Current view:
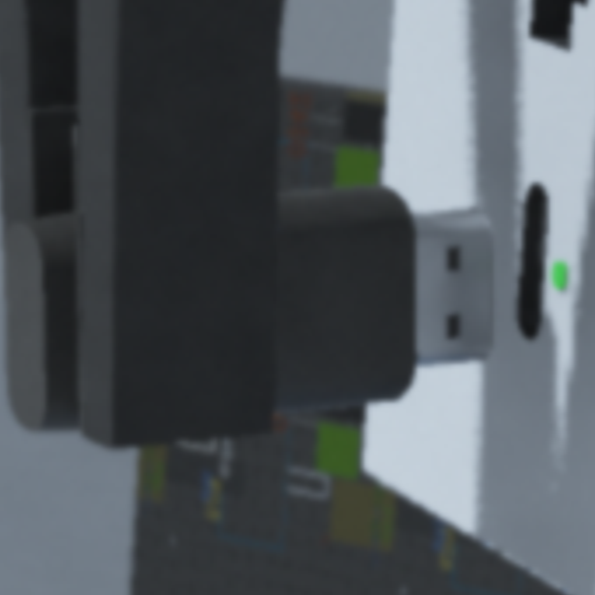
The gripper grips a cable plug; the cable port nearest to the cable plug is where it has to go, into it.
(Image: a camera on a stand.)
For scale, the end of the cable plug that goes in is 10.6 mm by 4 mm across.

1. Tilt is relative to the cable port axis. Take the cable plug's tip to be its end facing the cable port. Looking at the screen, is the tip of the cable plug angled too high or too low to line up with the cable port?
Too high

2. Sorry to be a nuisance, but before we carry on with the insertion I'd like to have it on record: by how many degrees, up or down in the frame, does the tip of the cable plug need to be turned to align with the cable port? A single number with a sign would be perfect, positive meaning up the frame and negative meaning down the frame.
-5°

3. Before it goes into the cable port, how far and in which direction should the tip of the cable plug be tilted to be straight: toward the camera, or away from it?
4° toward the camera

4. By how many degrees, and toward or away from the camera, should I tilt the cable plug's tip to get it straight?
4 degrees, toward the camera.

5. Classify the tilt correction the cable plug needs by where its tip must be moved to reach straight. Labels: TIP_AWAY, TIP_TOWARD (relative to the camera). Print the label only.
TIP_TOWARD

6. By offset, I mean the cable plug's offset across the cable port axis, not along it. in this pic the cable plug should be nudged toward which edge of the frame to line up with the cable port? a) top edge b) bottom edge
a

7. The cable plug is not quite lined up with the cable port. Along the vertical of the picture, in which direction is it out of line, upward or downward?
Downward

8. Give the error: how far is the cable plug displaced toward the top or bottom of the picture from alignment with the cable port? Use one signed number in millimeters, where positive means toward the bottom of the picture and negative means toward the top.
+2 mm
